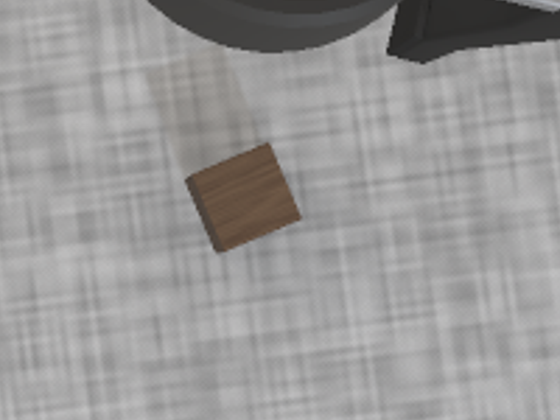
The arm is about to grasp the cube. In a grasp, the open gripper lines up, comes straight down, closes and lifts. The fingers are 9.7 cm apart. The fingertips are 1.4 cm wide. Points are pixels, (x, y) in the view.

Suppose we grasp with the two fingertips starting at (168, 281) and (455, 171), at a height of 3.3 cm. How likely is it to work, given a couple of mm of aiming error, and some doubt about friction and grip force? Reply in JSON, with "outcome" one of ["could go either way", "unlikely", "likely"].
{"outcome": "unlikely"}
